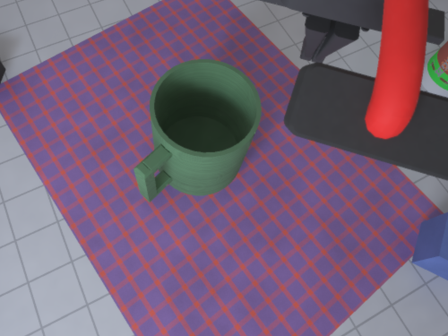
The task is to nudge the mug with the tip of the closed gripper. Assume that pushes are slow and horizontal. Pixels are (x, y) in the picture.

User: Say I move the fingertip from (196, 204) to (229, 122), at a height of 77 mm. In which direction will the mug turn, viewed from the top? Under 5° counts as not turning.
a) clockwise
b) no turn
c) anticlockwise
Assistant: c
